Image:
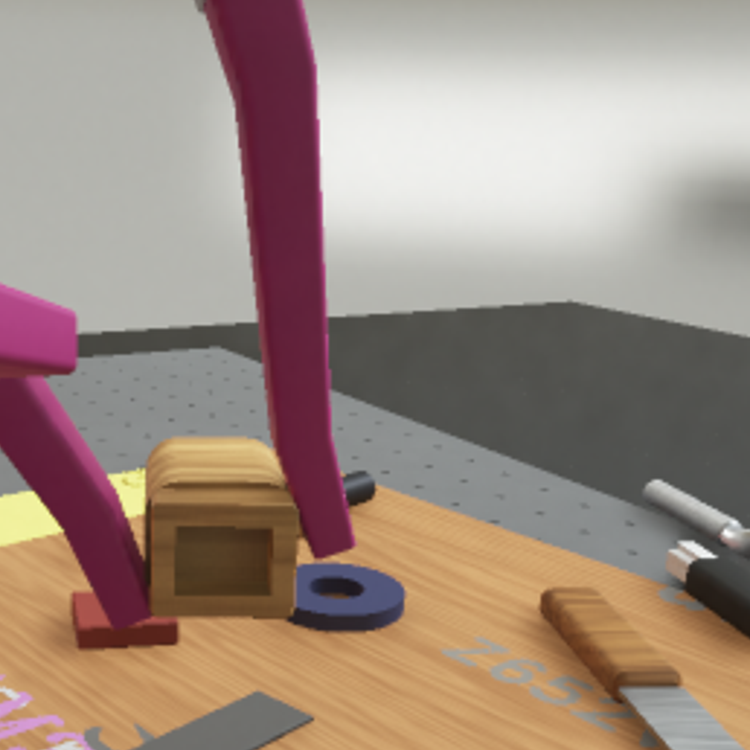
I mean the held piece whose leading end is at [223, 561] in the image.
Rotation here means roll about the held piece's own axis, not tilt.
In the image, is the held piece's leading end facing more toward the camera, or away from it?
toward
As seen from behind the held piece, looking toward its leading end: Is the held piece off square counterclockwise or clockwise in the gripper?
counterclockwise
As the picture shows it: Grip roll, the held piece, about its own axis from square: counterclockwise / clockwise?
clockwise
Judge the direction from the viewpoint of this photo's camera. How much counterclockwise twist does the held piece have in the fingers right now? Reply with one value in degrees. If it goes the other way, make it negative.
-20
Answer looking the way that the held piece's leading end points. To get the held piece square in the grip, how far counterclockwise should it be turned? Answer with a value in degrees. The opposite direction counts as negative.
-20
